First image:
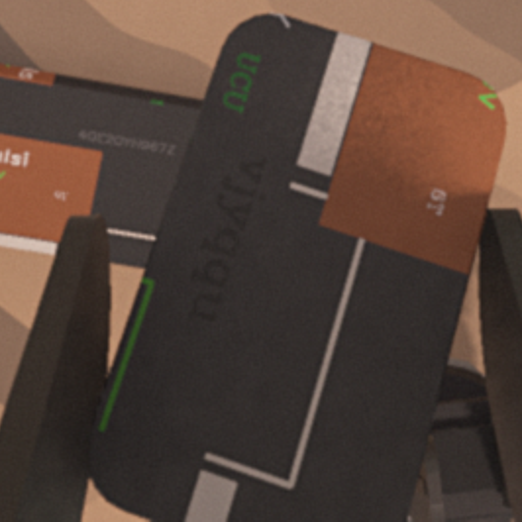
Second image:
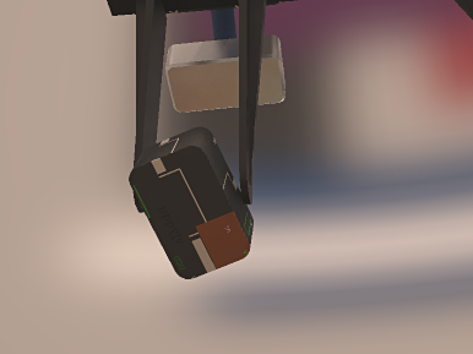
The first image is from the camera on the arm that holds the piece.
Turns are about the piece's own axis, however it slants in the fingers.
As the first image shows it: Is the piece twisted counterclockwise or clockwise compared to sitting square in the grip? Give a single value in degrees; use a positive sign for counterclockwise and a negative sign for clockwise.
-18.6
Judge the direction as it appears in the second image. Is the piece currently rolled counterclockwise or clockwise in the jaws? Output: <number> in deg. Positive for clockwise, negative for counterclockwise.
-18.6
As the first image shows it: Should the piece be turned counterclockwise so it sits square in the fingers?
Yes
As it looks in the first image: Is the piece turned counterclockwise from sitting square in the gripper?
No
